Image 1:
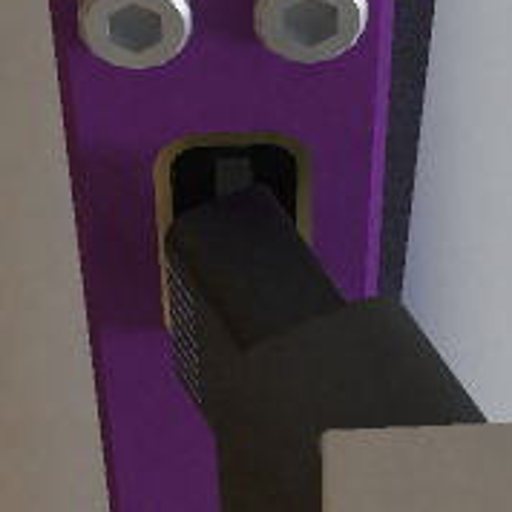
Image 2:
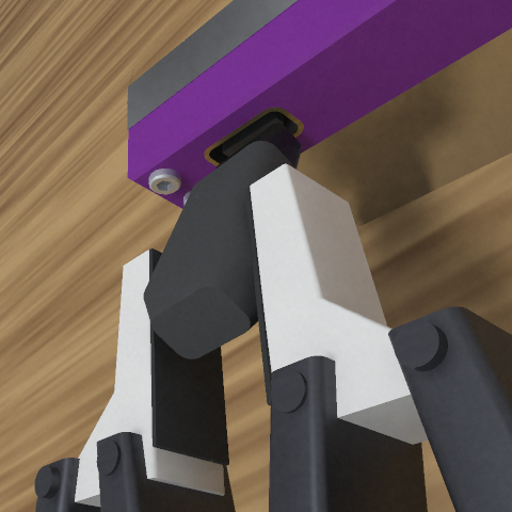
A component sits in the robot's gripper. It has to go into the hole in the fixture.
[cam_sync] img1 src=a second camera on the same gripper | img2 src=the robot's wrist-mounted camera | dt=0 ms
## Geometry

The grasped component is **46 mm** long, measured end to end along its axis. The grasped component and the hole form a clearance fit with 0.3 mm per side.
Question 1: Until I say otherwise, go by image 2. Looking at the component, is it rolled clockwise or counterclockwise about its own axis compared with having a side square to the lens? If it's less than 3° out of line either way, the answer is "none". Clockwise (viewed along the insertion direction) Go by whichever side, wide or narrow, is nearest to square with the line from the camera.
clockwise

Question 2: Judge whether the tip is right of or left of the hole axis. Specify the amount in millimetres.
0.6 mm right

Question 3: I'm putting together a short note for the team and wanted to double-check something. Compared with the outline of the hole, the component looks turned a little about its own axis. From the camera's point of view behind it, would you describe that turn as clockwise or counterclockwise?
Counterclockwise

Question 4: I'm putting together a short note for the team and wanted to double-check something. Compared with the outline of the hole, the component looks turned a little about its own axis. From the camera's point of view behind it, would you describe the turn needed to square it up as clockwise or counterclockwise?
Clockwise

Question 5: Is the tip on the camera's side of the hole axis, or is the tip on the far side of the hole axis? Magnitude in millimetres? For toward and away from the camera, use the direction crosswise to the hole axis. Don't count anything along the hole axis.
0.9 mm to the far side

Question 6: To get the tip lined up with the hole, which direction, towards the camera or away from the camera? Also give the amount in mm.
0.9 mm towards

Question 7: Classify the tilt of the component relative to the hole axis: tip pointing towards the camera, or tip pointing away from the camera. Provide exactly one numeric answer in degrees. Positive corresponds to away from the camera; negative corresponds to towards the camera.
+24

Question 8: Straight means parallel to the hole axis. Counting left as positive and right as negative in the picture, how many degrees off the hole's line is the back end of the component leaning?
12°
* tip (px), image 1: [219, 285]
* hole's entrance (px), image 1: [235, 245]
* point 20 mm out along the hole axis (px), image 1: [243, 502]
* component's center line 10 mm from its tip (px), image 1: [298, 402]
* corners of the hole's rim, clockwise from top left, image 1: [168, 146], [297, 142], [295, 332], [179, 336]
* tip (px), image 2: [257, 158]
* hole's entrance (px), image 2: [252, 141]
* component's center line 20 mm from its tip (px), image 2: [236, 218]
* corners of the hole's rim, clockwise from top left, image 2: [205, 154], [275, 107], [302, 128], [232, 171]
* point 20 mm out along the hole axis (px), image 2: [262, 234]
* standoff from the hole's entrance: 3.4 mm
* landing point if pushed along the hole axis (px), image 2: [256, 144]
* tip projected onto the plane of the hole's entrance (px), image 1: [218, 245]

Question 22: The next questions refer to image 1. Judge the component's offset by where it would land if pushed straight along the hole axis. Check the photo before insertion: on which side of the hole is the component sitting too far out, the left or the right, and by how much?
The left, 1.0 mm

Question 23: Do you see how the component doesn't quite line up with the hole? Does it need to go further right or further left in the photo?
It needs to go further right.

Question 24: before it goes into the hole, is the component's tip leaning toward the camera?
yes
